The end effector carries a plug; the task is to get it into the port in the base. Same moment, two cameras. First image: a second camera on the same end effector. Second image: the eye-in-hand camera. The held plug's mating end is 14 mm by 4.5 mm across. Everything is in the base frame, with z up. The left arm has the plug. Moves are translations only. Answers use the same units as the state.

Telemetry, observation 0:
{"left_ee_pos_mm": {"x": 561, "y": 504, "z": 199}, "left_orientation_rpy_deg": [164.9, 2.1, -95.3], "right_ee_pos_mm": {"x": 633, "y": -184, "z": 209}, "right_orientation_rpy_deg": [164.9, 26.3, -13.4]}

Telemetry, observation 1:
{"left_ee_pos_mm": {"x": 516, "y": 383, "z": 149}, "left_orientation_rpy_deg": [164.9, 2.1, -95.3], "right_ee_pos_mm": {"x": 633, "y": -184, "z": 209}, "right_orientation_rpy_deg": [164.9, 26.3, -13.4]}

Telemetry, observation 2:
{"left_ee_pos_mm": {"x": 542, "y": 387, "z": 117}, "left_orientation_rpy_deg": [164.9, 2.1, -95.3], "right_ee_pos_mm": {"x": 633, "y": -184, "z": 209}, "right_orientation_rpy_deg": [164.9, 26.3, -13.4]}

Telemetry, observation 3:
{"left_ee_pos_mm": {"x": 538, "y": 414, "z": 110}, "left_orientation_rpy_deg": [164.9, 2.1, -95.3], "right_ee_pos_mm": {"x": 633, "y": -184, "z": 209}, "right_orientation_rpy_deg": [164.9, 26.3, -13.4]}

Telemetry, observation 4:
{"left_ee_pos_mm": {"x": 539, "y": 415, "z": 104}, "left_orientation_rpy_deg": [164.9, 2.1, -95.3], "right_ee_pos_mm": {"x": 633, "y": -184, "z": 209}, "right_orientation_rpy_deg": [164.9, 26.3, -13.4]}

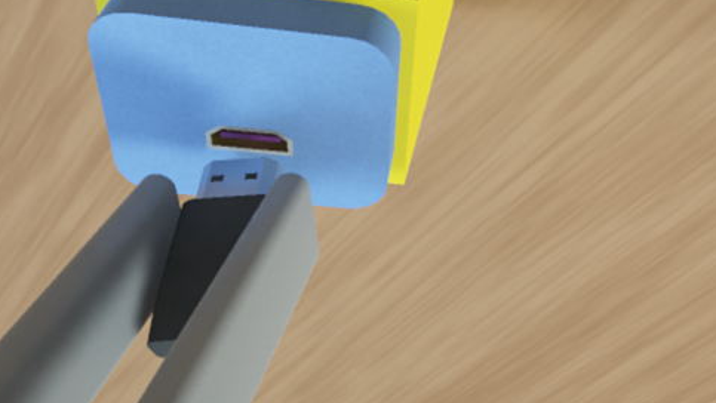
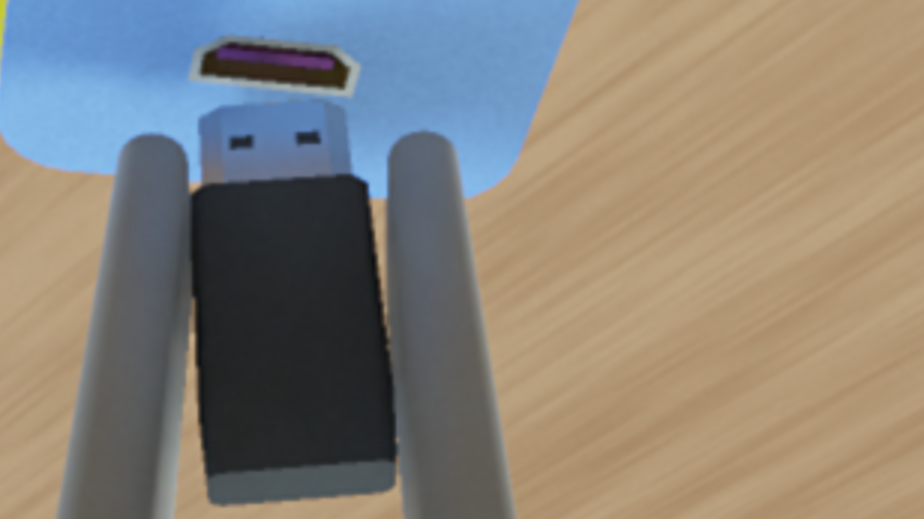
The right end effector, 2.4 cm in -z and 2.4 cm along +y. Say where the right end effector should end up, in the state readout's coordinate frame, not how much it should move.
{"x": 633, "y": -160, "z": 185}
